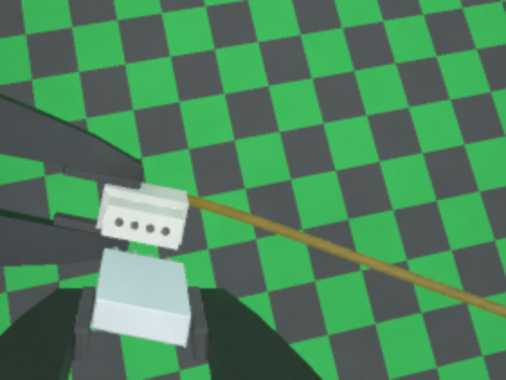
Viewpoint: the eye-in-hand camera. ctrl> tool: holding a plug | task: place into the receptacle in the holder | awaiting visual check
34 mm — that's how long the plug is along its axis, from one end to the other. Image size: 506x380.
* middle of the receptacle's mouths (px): x=142, y=227
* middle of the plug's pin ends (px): x=141, y=255
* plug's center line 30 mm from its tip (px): x=141, y=313
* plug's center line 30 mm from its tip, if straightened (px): x=140, y=313
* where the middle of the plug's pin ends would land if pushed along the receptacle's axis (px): x=142, y=227
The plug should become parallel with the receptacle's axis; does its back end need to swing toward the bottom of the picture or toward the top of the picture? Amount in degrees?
0°
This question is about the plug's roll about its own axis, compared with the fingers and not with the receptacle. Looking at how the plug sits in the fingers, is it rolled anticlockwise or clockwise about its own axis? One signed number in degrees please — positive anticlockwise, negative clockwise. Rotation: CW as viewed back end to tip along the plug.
-11
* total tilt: 0°
